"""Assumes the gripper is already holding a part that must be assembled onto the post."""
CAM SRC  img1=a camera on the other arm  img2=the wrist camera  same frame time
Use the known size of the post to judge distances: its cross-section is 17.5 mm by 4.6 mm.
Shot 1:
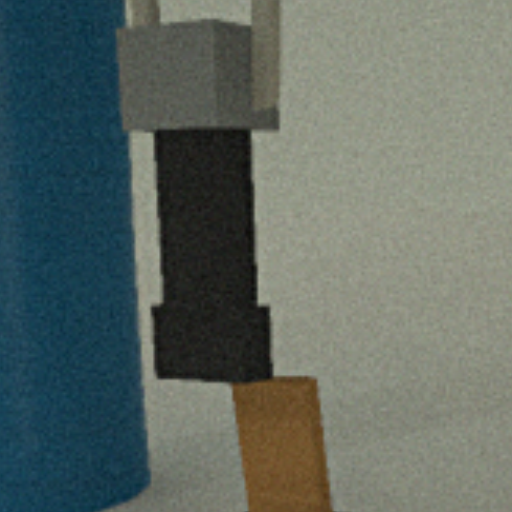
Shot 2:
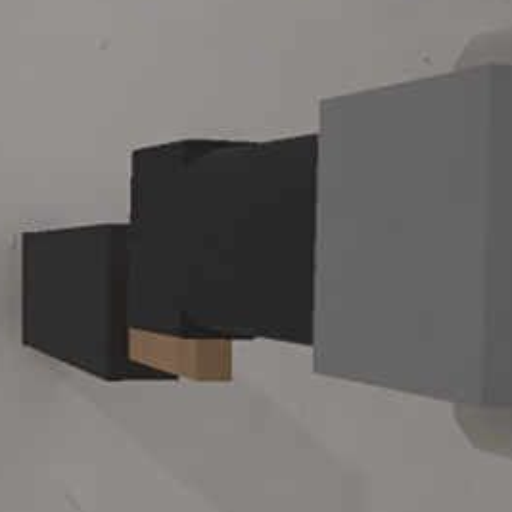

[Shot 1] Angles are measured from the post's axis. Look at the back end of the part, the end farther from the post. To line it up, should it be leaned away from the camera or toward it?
Toward it
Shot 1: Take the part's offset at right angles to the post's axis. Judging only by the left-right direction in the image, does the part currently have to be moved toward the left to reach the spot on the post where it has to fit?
No
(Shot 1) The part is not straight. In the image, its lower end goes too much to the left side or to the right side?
left
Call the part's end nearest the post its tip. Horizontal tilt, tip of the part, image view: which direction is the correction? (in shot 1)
Right
